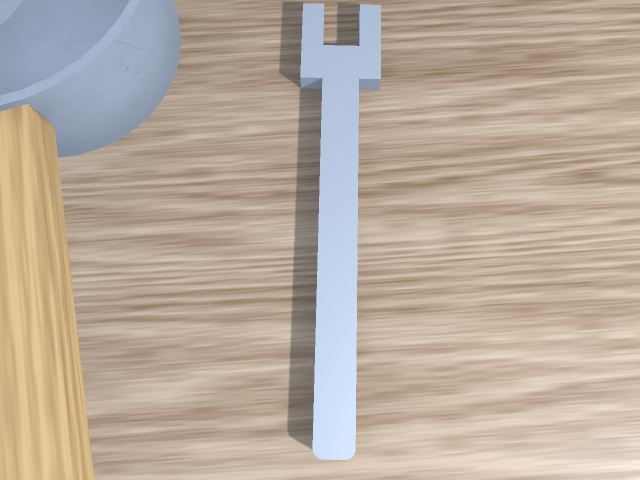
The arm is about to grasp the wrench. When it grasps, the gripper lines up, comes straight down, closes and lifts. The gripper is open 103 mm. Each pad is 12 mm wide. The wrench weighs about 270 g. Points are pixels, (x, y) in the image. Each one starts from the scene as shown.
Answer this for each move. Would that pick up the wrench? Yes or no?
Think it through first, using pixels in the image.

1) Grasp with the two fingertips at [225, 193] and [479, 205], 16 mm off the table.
Way in: clear.
Between the pads: nothing. They close 7 mm short of it.
Answer: No

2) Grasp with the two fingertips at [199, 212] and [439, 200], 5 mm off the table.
Way in: clear.
The fingers overlap it by 4 mm from their tips.
Width at the pads: 17 mm
Once gripped, the pads press on it head-on.
Weight: about 270 g
Center of mass: [338, 192], 6 mm horizontally from the middle of where it's gripped
The pads can hold that.
Answer: Yes

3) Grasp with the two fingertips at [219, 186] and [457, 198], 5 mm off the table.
Way in: clear.
The fingers overlap it by 5 mm from their tips.
Width at the pads: 16 mm
Once gripped, the pads press on it head-on.
Weight: about 270 g
Center of mass: [338, 192], 0 mm horizontally from the middle of where it's gripped
The pads can hold that.
Answer: Yes

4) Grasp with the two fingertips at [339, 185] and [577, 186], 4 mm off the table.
Way in: a finger hits the wrench at [339, 169].
Answer: No
